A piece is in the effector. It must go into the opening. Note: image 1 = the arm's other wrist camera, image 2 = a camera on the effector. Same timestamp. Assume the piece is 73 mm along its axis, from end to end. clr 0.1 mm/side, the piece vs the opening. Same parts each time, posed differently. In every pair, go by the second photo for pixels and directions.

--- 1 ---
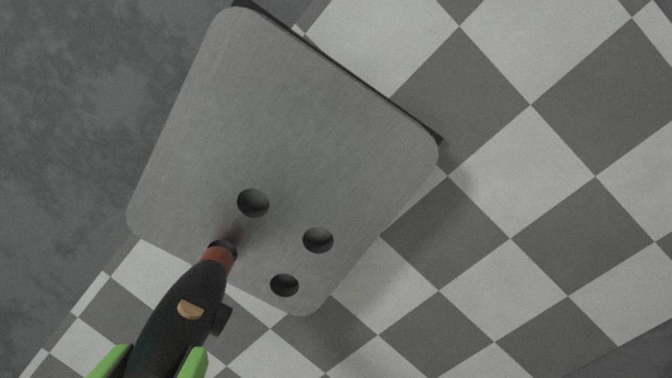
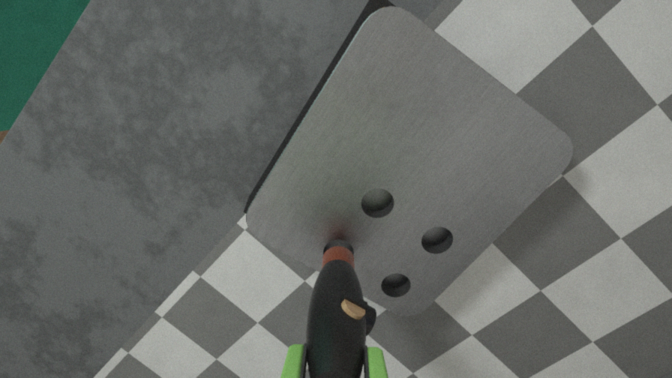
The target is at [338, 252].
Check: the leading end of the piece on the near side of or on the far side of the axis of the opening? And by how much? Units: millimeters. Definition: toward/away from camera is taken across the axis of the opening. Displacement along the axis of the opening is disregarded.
0.0 mm

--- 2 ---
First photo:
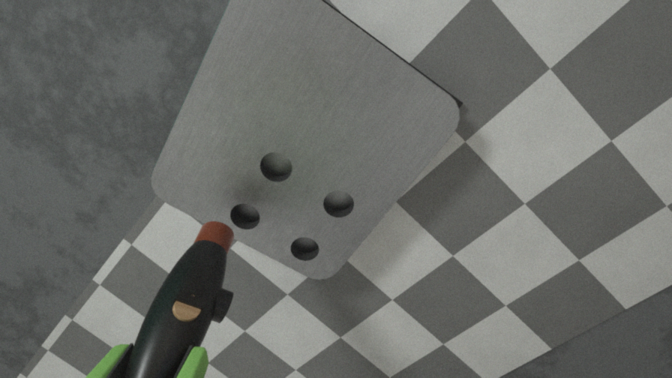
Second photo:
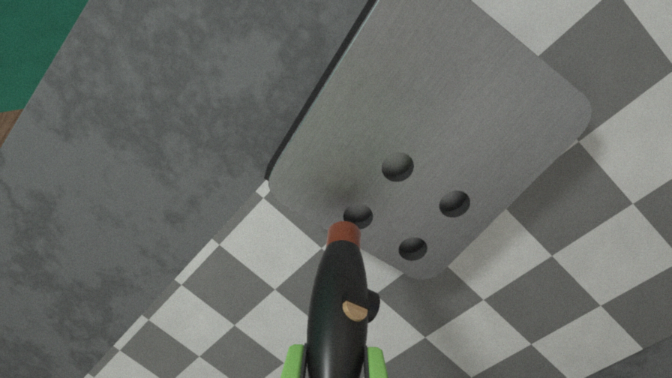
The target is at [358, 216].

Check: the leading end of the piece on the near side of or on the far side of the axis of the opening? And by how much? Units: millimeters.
3.5 mm to the near side

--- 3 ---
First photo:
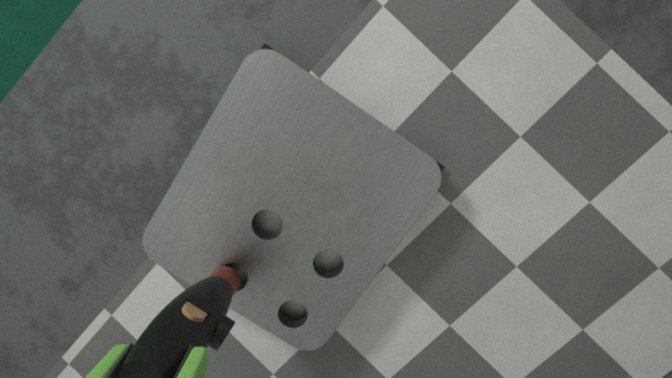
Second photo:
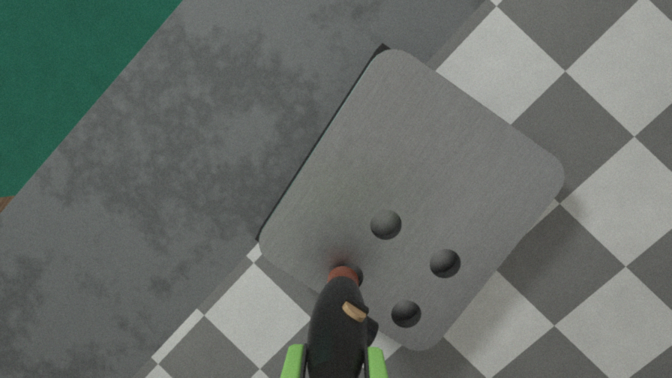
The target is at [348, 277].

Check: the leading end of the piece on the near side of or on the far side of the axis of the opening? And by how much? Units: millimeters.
0.1 mm to the far side

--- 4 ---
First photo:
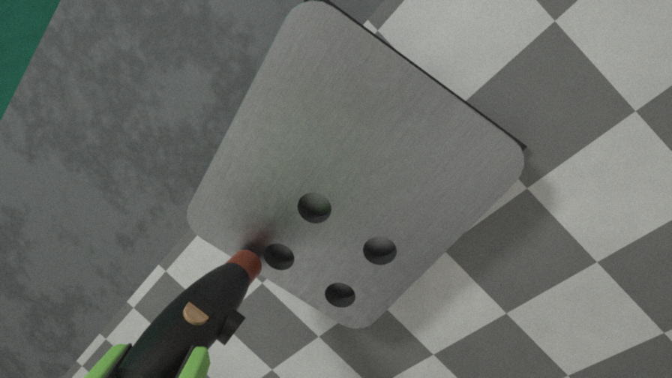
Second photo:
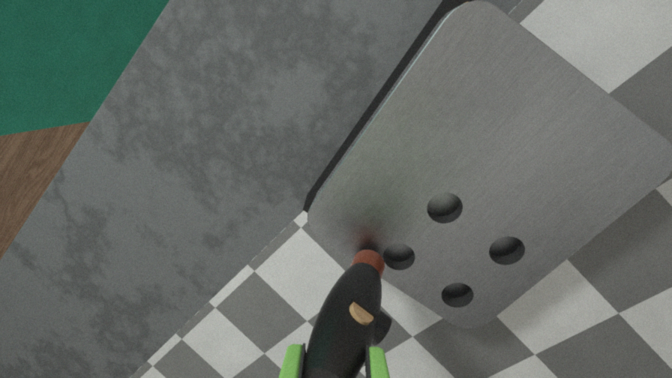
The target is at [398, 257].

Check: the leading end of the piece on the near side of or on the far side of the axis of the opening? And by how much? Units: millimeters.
1.3 mm to the far side
